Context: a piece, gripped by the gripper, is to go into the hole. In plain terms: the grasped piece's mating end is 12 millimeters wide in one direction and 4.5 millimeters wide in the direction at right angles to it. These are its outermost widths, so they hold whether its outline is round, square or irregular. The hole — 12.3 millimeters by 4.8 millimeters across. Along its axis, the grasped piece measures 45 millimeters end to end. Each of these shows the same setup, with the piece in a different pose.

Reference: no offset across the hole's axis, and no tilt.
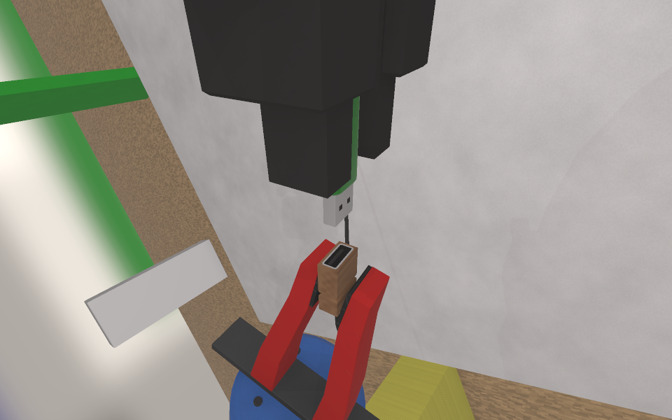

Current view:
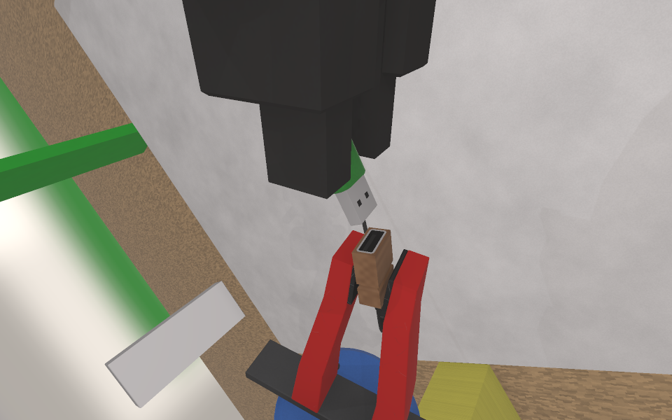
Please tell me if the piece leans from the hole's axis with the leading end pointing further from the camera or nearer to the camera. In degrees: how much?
Nearer, 7 degrees
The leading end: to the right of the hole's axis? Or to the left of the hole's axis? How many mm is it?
Left, 1.4 mm
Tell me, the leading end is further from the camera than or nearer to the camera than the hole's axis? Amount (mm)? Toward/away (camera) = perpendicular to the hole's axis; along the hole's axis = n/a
Further, 0.6 mm
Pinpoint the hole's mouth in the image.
(371, 240)

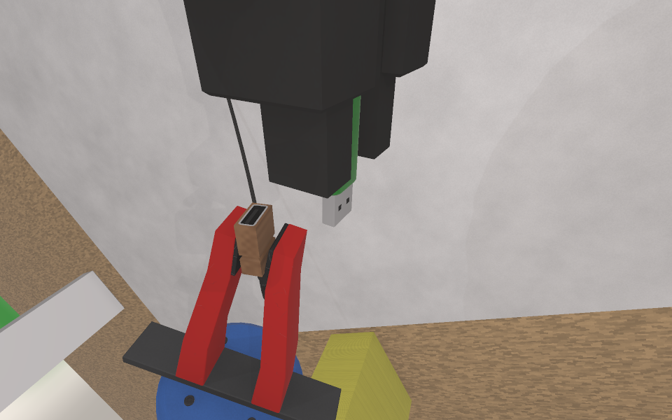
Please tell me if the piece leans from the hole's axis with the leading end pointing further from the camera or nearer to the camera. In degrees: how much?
0 degrees
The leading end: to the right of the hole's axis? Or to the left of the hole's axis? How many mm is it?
Right, 28.4 mm
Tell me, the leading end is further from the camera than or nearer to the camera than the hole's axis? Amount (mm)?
Nearer, 11.2 mm
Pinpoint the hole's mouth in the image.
(253, 214)
